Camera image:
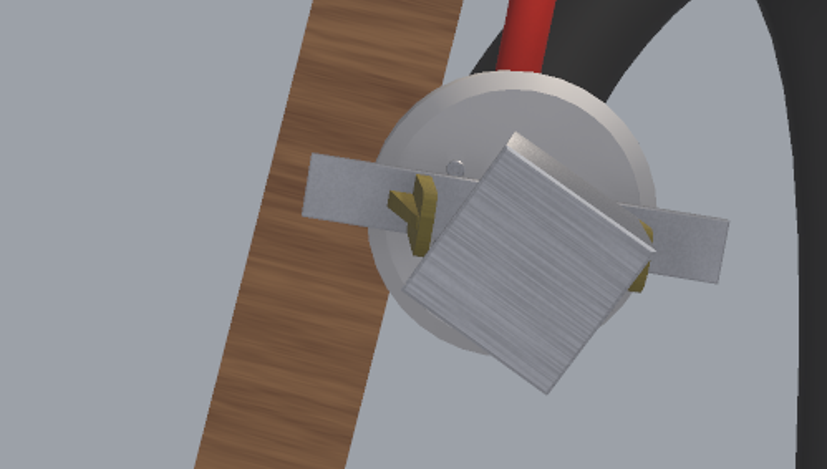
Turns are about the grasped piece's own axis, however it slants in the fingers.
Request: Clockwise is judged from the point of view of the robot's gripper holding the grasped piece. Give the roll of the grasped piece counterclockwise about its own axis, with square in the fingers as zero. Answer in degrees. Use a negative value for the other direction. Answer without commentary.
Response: +26

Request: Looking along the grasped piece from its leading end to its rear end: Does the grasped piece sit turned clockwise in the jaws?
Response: Yes

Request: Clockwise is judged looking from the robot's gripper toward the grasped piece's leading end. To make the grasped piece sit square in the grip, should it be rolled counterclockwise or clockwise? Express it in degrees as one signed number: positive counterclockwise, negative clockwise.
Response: -26

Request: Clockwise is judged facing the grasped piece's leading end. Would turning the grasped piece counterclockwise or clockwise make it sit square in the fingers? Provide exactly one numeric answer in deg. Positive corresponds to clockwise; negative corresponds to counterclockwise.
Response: -26
